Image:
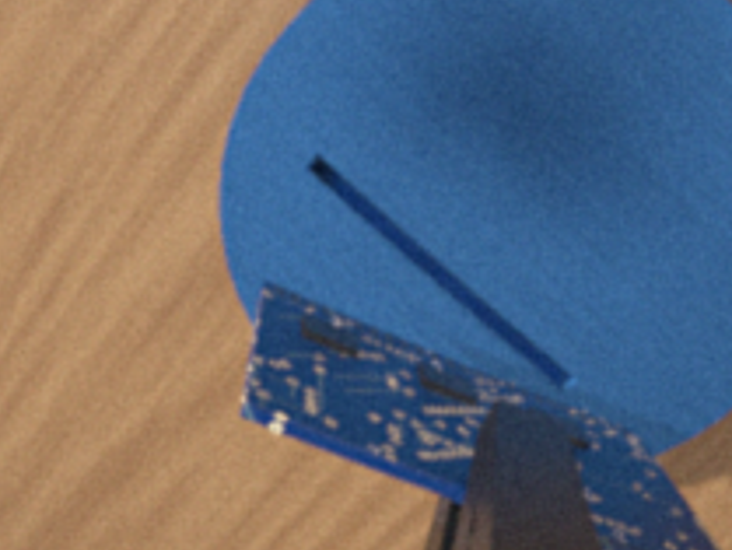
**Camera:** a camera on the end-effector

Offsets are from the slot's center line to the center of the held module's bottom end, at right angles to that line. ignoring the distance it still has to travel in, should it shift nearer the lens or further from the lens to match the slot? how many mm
further from the lens, 5.9 mm
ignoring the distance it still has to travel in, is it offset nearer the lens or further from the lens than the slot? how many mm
nearer the lens, 5.9 mm
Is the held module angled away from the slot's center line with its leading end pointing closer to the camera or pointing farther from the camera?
farther
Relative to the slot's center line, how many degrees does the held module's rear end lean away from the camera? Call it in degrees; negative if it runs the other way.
-15
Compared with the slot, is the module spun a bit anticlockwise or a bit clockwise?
anticlockwise
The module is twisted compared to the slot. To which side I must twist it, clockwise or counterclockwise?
Clockwise
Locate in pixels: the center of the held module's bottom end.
x=454, y=366
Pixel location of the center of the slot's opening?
x=443, y=280
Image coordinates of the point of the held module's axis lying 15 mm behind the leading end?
x=471, y=411
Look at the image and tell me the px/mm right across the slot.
6.8
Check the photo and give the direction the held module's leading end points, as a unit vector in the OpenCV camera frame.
[-0.21, -0.12, 0.97]
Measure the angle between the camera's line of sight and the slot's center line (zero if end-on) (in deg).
29
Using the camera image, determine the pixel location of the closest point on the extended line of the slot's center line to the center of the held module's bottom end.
x=419, y=400
